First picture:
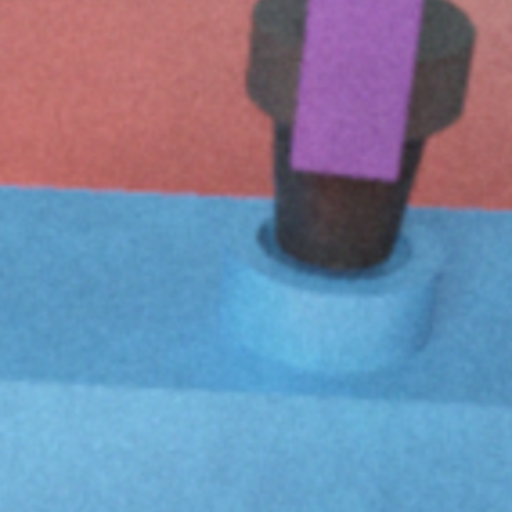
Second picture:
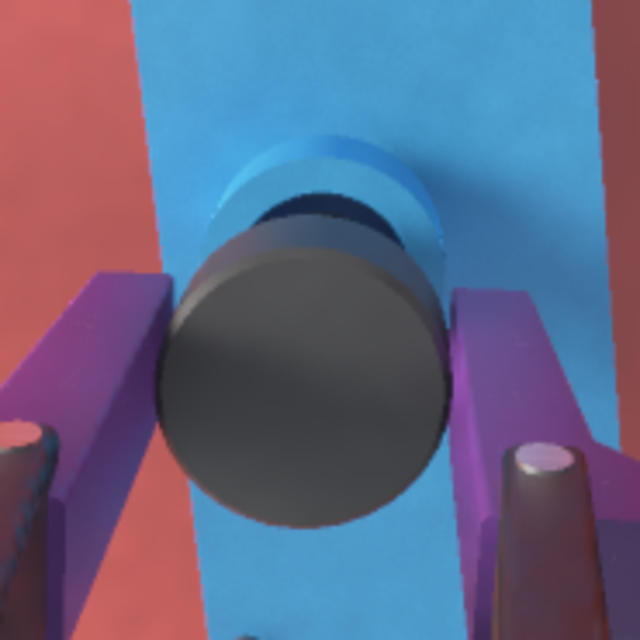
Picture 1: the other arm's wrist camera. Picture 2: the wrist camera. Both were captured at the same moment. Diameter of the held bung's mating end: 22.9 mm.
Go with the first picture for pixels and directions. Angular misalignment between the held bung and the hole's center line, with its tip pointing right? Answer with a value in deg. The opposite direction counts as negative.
0
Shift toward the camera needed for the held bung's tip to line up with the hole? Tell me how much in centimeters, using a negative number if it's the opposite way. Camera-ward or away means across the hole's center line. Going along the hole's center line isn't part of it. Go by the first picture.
0.0
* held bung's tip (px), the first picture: (334,241)
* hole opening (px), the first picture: (334,242)
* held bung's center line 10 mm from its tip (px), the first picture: (342,182)
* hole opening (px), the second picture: (321,278)
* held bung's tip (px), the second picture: (321,278)
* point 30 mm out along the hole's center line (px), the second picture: (307,368)
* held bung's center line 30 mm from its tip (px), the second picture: (307,369)
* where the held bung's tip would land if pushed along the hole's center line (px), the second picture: (321,277)
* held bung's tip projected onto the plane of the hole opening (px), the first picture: (334,242)
